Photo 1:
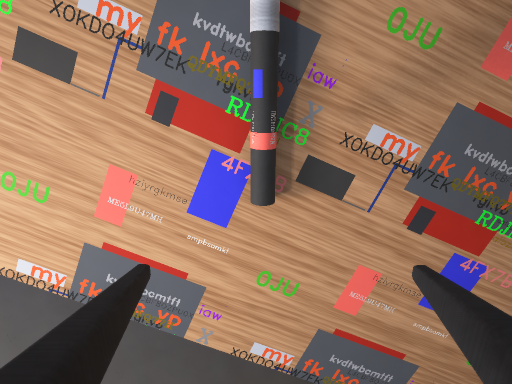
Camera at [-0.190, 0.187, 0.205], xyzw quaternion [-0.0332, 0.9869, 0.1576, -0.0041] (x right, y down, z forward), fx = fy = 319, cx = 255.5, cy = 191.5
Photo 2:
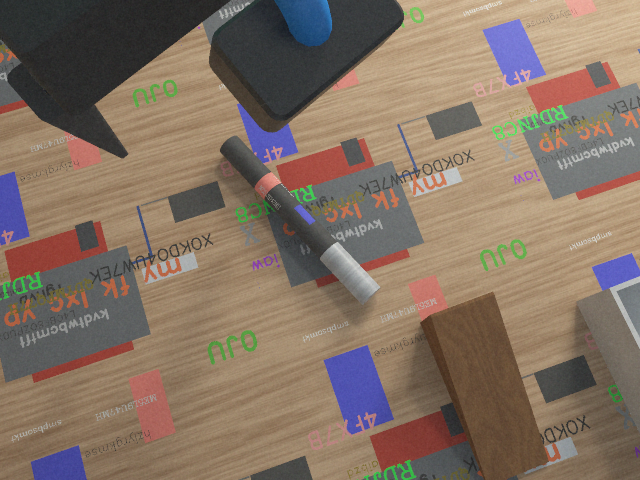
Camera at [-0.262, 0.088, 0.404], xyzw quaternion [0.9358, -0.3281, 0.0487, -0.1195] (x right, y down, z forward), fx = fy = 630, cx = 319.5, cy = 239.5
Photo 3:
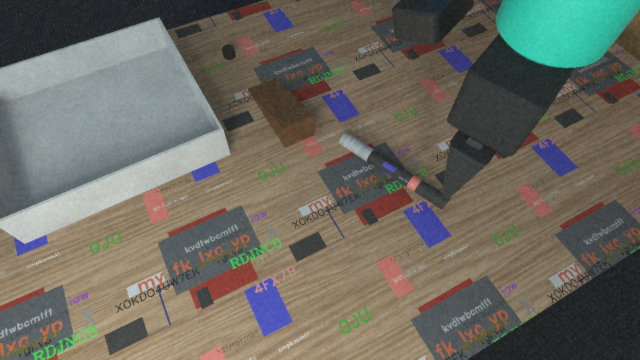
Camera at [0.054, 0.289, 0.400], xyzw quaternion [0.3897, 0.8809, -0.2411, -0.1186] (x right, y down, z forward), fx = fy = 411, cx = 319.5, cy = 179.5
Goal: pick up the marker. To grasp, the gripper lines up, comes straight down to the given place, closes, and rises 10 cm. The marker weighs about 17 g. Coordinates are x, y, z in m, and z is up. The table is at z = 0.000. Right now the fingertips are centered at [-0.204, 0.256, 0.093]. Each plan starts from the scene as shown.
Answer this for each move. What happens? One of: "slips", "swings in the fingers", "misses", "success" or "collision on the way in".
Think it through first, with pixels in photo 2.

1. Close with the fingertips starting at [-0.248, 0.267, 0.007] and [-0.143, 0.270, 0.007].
Open fingertips: [160, 177] and [282, 85]
Their height above the table: 0.007 m
Way in: clear.
Between the pads: nothing. They close 0.008 m to the side of it.
Answer: misses

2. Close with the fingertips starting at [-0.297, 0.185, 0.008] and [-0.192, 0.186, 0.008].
Open fingertips: [171, 318] and [302, 217]
Their height above the table: 0.008 m
Way in: a finger hits the marker at [303, 216].
Answer: collision on the way in
